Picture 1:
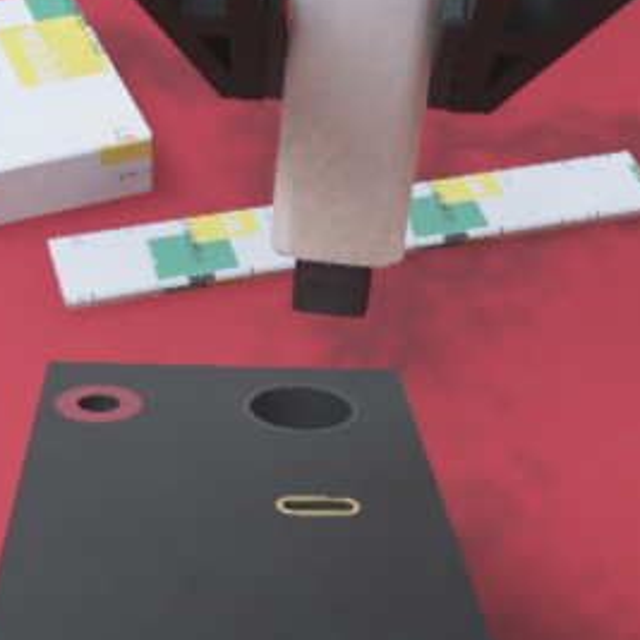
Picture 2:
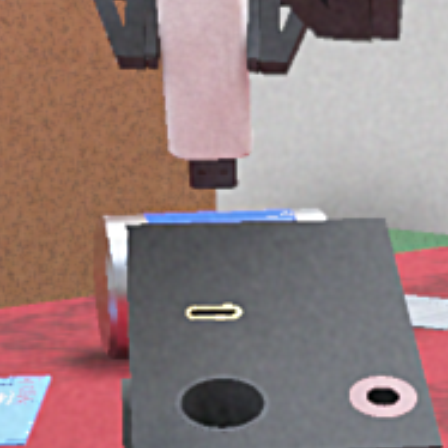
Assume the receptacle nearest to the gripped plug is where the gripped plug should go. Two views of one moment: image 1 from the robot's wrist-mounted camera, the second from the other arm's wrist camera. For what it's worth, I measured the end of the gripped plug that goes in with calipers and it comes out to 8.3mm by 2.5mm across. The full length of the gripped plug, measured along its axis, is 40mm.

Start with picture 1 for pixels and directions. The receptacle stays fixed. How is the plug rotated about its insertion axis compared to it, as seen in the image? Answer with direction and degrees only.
clockwise 6 degrees
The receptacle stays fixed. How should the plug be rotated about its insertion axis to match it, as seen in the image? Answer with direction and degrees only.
counterclockwise 6 degrees
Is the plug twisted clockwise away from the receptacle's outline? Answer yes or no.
Yes
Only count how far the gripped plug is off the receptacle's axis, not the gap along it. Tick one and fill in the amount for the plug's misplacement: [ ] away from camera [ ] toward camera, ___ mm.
Toward camera, 1.5 mm
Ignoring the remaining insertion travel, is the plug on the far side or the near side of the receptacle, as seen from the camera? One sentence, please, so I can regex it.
It is on the near side.
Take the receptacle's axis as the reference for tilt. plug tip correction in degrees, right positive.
2
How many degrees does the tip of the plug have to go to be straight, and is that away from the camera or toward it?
3°, toward the camera
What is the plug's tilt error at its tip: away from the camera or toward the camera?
The tip is off by 3° away from the camera.
